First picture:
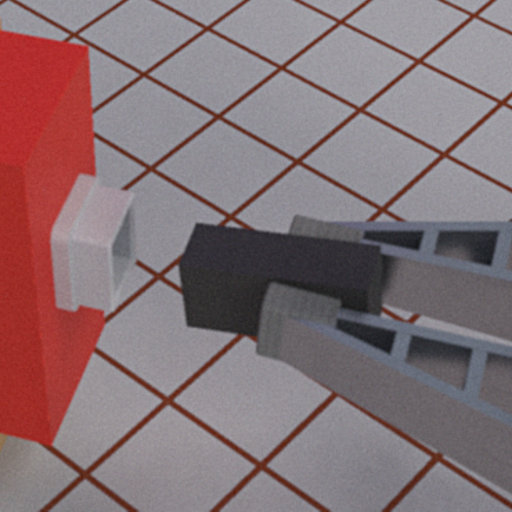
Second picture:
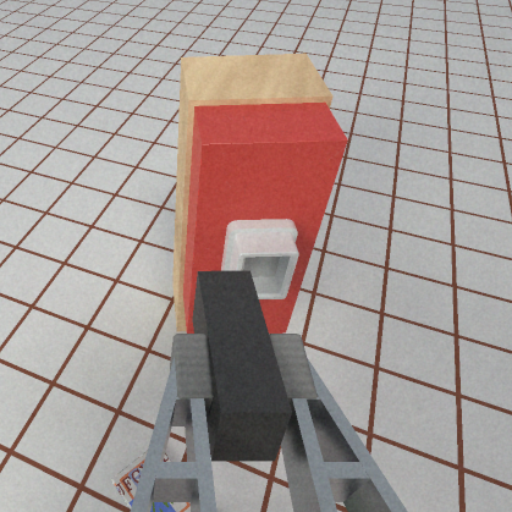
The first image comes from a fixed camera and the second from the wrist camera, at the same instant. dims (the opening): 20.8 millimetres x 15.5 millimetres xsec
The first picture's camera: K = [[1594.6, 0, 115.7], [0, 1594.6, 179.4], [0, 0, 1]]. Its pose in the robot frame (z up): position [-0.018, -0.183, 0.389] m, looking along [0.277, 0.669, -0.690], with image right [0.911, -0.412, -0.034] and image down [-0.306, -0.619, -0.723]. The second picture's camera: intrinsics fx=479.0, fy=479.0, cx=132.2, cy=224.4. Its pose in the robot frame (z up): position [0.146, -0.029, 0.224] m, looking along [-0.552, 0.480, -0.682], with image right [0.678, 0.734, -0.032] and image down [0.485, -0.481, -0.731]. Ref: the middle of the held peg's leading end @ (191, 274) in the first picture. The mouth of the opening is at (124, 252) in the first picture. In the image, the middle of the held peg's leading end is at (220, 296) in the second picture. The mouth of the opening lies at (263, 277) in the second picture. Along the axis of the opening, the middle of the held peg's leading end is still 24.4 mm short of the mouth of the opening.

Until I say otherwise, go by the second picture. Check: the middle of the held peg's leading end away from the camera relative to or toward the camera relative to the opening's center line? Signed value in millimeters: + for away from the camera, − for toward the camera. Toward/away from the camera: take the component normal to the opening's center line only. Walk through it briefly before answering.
The second picture: leading end at (220, 296), opening at (263, 277)
The first picture: leading end at (191, 274), opening at (124, 252)
Let g be the gap along the axis, d the offset away from the second picture's camera, and s the offset to the right in the second picture
s ≈ -14.9 mm
In the second picture it looks 2.5 mm out along the axis: 0.78 g + 0.63 d + 0.03 s = 2.5
In the first picture it looks 16.7 mm out along the axis: 0.97 g + 0.21 d + 0.11 s = 16.7
Solving: g = 24.4 mm, d = -25.6 mm
Answer: -25.6
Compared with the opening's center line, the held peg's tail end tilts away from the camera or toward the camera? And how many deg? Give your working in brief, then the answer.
If it were straight, the held peg would be seen about 52° from end-on
It's seen about 46° from end-on
Its tail end leans 52 - 46 = 6° toward the camera, so its leading end points away from the camera
Answer: 6 degrees toward
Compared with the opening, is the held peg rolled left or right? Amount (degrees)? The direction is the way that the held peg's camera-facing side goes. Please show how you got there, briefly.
Across its leading end, its midline runs from (194, 296) to (245, 296)
Matched to the opening, that would run from (194, 296) to (245, 295)
So it's rolled about 2° right
Answer: 2 degrees right
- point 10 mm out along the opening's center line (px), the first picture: (160, 260)
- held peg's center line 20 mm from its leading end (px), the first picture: (273, 285)
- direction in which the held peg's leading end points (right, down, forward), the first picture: [-0.94, -0.11, 0.32]
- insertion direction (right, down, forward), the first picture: [-0.95, -0.19, 0.25]
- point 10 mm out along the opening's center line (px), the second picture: (269, 299)
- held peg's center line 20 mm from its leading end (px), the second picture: (231, 350)
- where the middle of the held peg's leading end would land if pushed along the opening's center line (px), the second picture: (210, 238)
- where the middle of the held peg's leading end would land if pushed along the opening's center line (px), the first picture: (94, 253)
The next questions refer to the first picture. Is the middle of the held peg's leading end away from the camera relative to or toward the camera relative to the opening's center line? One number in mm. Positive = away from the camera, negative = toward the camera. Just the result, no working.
-29.5
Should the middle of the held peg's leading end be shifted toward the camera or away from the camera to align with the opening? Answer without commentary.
away
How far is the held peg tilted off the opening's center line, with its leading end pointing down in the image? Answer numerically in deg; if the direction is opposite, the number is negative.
4
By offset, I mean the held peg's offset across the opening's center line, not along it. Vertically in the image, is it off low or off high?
Low
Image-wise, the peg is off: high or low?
Low
